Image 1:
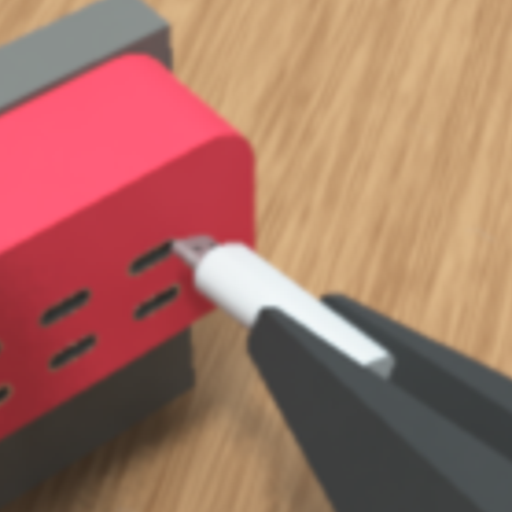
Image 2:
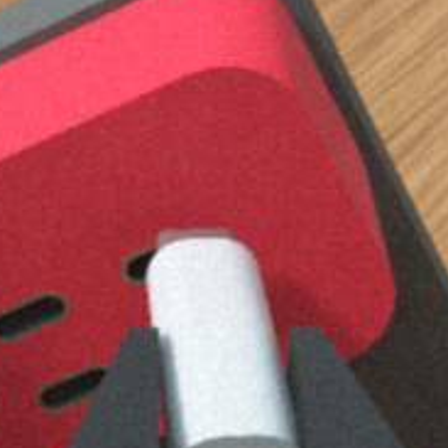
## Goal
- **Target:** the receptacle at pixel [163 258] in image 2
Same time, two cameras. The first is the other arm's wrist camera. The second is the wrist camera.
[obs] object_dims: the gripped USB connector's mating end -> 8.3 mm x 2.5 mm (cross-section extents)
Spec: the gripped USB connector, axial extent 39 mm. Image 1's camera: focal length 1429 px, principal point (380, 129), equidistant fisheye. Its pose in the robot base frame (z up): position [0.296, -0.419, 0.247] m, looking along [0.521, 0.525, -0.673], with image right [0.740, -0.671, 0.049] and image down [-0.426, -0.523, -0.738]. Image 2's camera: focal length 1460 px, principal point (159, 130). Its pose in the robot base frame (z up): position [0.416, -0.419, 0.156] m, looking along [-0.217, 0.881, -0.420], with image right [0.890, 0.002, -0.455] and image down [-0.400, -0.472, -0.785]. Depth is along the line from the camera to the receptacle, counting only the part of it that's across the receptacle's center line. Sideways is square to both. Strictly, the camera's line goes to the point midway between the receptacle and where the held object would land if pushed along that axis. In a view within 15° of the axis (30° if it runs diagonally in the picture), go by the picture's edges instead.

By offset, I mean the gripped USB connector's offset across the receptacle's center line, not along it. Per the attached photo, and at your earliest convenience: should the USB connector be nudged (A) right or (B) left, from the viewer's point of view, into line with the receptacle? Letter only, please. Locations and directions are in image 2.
B
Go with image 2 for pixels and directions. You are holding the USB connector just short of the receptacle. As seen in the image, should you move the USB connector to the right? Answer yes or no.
No
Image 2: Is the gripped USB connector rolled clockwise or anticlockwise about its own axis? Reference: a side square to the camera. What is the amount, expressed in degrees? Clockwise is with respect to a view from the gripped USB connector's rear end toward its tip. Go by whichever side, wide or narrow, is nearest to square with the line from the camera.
9 degrees clockwise
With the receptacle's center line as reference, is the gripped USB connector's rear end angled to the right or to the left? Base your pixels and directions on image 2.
Right
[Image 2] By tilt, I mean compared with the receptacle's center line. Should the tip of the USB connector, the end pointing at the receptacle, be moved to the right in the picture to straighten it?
Yes
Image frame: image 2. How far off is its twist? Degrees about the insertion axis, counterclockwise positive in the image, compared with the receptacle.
-27
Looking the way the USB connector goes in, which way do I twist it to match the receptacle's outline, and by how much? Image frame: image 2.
Counterclockwise, 27°
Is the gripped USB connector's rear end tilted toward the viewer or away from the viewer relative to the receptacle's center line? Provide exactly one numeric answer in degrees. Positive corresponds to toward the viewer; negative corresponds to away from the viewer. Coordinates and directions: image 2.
+3
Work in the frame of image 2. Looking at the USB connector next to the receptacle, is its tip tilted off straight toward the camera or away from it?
Its tip is tilted off away from the camera.
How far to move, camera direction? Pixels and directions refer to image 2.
4.5 mm away from the camera.
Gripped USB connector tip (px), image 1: (189, 243)
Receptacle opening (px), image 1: (152, 257)
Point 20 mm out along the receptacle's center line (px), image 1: (229, 333)
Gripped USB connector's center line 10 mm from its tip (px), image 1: (231, 276)
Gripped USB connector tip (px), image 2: (196, 238)
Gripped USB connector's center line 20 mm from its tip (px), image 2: (215, 345)
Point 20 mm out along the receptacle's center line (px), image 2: (163, 374)
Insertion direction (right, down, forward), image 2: [0.00, -0.47, 0.88]
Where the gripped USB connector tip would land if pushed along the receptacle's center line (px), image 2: (195, 222)
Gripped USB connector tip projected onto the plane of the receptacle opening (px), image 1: (177, 232)
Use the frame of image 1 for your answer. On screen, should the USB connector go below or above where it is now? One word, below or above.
below
